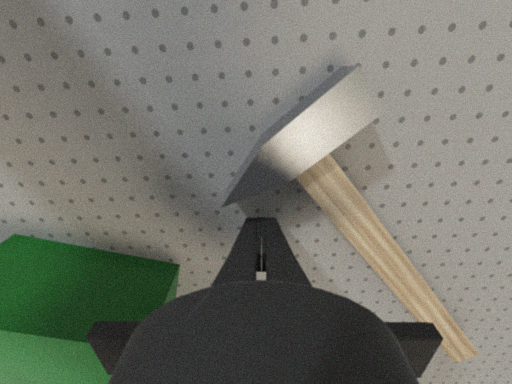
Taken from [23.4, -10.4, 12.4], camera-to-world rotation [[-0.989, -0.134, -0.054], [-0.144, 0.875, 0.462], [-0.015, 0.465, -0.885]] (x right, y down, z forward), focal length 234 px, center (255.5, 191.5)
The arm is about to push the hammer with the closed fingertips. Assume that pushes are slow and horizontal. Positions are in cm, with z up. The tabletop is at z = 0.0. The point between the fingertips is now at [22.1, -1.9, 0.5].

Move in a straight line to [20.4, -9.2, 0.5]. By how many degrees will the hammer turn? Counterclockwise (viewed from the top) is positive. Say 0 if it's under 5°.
-13

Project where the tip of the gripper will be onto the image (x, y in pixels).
[319, 107]
